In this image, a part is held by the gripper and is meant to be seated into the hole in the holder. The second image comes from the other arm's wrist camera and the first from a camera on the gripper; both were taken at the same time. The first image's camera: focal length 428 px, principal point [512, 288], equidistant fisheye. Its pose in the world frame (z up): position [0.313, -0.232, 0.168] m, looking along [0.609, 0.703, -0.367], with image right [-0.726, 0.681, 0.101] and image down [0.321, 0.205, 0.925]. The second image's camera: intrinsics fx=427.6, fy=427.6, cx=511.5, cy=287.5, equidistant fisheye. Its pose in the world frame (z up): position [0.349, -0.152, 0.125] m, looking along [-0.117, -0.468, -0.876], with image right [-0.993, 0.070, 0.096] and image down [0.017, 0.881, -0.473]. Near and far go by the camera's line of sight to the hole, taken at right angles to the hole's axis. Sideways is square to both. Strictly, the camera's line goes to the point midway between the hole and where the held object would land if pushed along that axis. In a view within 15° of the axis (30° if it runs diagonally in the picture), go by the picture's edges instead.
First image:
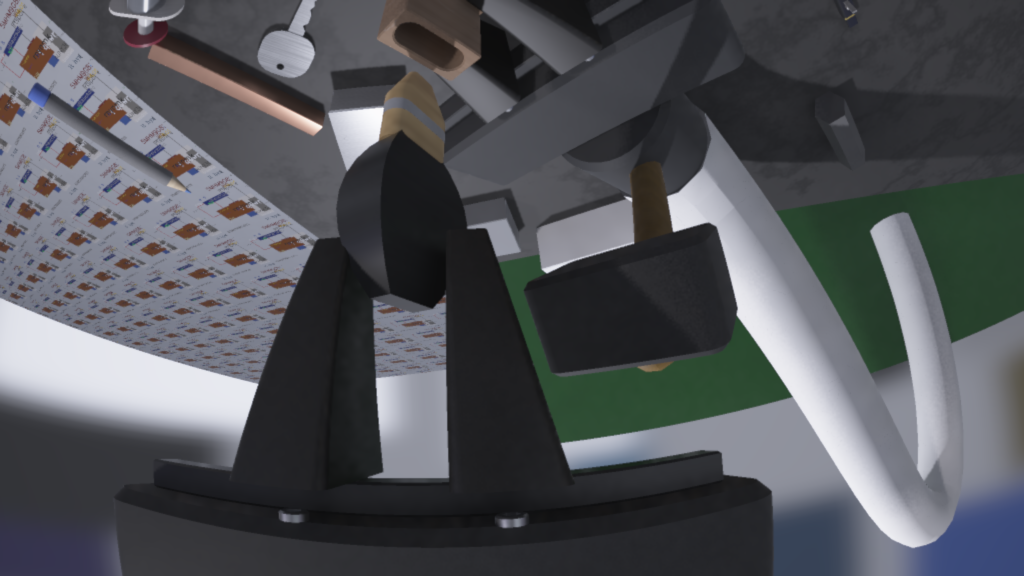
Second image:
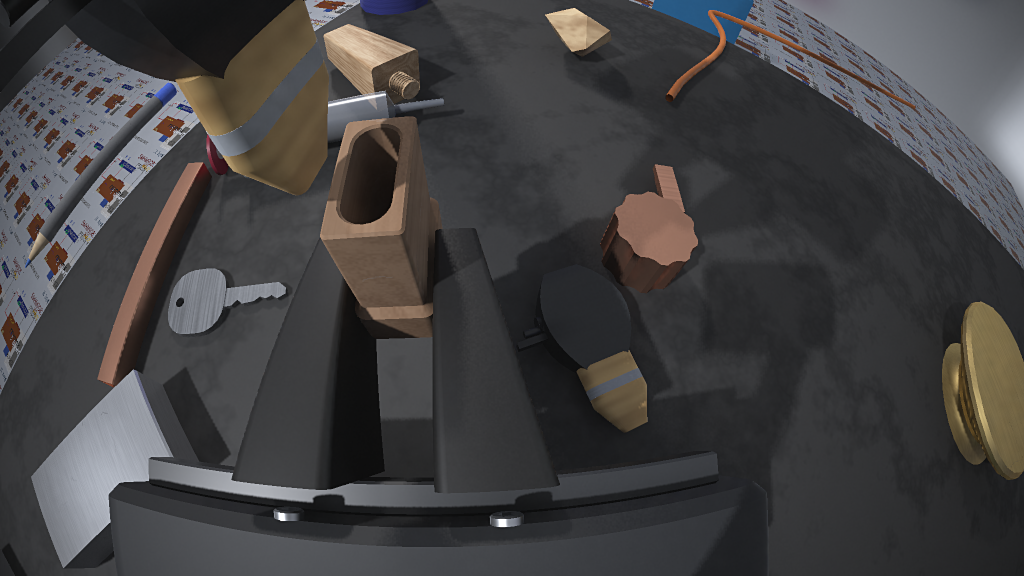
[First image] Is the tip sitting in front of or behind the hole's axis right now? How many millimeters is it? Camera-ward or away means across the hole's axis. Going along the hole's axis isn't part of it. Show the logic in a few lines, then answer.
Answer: The first image: tip at [420, 81], hole at [429, 47]
The second image: tip at [309, 172], hole at [370, 168]
Let g be the gap along the axis, d the offset away from the first image's camera, and s the offset to the right in the first image
s ≈ -1.5 mm
In the first image it looks 8.7 mm out along the axis: 0.62 g + 0.78 d + 0.01 s = 8.7
In the second image it looks 2.4 mm out along the axis: 0.72 g - 0.17 d - 0.67 s = 2.4
Solving: g = 3.9 mm, d = 8.1 mm
Answer: behind, 8.1 mm
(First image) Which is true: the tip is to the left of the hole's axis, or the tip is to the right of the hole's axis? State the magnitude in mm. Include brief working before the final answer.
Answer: Tip at [420, 81], hole at [429, 47]
Gap along the axis ≈ 3.9 mm
Pushed straight in, it lands at [421, 71]
Its miss has a component of 6.3 px to the left
Scale that way ≈ 4.12 px/mm
Offset = 6.3 / 4.12 = 1.5 mm
Answer: left, 1.5 mm
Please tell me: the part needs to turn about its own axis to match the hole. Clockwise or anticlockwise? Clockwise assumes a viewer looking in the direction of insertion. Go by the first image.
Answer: anticlockwise
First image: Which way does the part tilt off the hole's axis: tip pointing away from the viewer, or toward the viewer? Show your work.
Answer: Tip at [420, 81]
50 mm back along its center line: [403, 276]
If it were straight, that would be at [408, 273]
The difference has a component of 3.2 px away from the viewer
At about 1.95 px/mm, that's 3.2 / 1.95 = 1.6 mm
Its back end leans asin(1.6 / 50) = 2° that way, so its tip points toward the viewer
Answer: toward
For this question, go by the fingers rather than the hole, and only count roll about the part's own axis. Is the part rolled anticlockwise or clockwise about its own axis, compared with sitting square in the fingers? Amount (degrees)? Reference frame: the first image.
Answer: anticlockwise, 29 degrees
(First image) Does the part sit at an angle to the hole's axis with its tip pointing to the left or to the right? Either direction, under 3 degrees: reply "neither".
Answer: neither
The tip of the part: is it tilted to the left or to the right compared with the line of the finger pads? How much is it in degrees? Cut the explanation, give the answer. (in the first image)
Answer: right, 2 degrees
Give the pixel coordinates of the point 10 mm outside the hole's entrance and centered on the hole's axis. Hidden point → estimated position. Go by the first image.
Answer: [427, 74]
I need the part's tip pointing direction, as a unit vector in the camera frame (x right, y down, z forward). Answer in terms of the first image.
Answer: [-0.04, -0.95, 0.30]
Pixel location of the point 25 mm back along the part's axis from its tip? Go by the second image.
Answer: [233, 10]
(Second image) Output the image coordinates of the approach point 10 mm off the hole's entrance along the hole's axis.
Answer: [354, 115]
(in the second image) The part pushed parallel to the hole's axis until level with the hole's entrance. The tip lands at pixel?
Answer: [317, 190]
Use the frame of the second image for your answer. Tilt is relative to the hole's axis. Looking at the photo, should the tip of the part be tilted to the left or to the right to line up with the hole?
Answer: To the left.
